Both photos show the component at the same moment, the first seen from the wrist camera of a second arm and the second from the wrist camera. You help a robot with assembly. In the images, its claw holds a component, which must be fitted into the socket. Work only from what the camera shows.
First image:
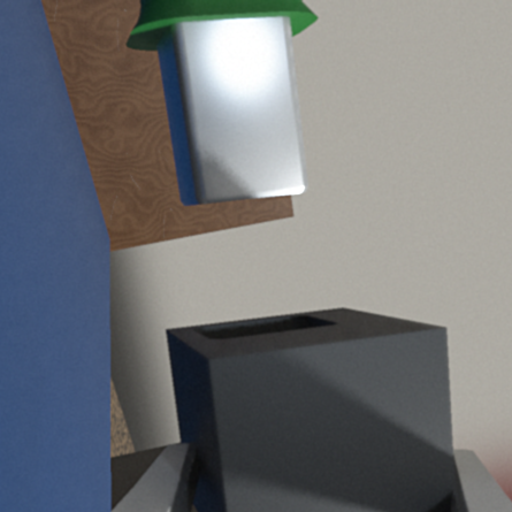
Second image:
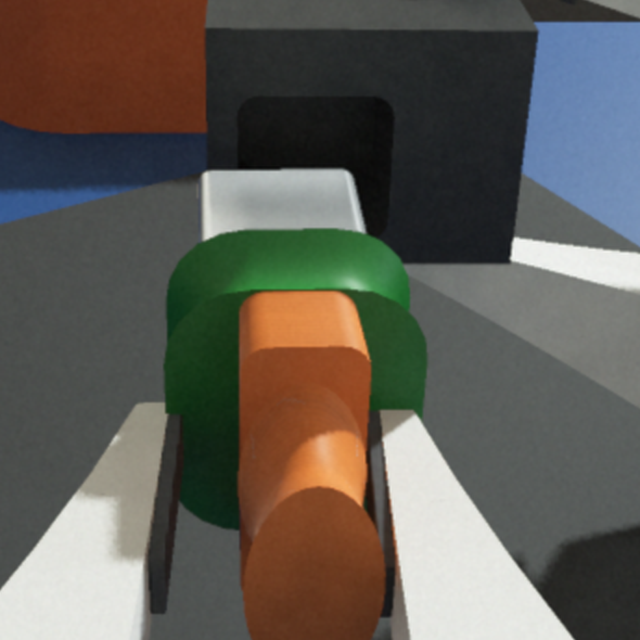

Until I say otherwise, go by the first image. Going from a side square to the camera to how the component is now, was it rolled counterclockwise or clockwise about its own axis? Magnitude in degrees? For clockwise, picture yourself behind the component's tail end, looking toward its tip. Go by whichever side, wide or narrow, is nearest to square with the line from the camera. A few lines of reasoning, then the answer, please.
Across its tip, its midline runs from (191, 205) to (292, 193)
Square to the camera, that would run from (190, 205) to (294, 193)
So it's rolled about 13° counterclockwise
=> Counterclockwise, 13°

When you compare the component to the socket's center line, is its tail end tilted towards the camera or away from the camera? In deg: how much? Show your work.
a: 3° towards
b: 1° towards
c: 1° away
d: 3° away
Tip at (242, 199)
20 mm back along its center line: (225, 68)
If it were straight, that would be at (229, 69)
The difference has a component of 1.2 px towards the camera
At about 1.29 px/mm, that's 1.2 / 1.29 = 0.9 mm
Its tail end leans asin(0.9 / 20) = 3° that way, so its tip points away from the camera
=> a

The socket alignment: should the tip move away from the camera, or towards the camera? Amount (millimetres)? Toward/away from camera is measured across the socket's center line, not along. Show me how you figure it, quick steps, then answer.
The first image: tip at (242, 199), socket at (262, 326)
The second image: tip at (274, 235), socket at (314, 170)
Let g be the gap along the axis, d the offset away from the first image's camera, and s the offset to the right in the first image
s ≈ -1.1 mm
In the first image it looks 20.9 mm out along the axis: 0.99 g + 0.11 d = 20.9
In the second image it looks -5.5 mm across the axis (right is positive): -0.94 d + 0.35 s = -5.5
Solving: g = 20.5 mm, d = 5.4 mm
=> Towards, 5.4 mm

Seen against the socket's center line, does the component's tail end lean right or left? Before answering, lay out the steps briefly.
Tip at (242, 199)
20 mm back along its center line: (225, 68)
If it were straight, that would be at (229, 69)
The difference has a component of 3.5 px left
At about 6.36 px/mm, that's 3.5 / 6.36 = 0.6 mm
Its tail end leans asin(0.6 / 20) = 2° that way, so its tip points right
=> Left

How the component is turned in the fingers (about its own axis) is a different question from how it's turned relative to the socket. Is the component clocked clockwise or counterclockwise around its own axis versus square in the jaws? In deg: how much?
0°

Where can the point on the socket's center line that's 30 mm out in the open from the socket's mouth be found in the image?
(242, 133)

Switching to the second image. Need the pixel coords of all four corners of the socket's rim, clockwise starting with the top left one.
(236, 95), (396, 96), (386, 240), (237, 239)

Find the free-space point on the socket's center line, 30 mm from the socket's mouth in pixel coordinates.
(325, 275)

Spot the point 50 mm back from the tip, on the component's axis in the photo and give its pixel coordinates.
(304, 507)

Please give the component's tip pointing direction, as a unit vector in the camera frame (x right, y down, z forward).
[-0.05, -0.55, 0.84]

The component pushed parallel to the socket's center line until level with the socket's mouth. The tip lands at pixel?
(272, 168)

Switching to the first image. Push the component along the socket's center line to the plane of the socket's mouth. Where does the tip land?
(255, 323)
